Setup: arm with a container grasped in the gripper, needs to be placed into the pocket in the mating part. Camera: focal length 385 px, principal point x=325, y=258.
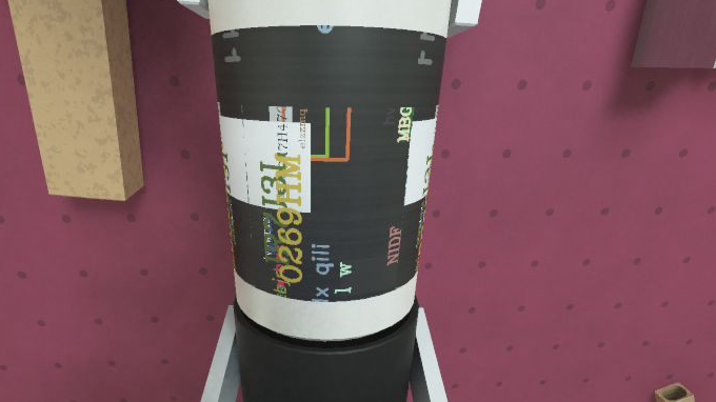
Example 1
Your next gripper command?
Move the container 4.4 mm away from the viewer. Then slide it straight in.
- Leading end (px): x=325, y=292
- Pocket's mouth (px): x=326, y=295
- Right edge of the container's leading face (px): x=404, y=293
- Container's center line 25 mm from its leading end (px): x=326, y=207
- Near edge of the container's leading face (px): x=324, y=341
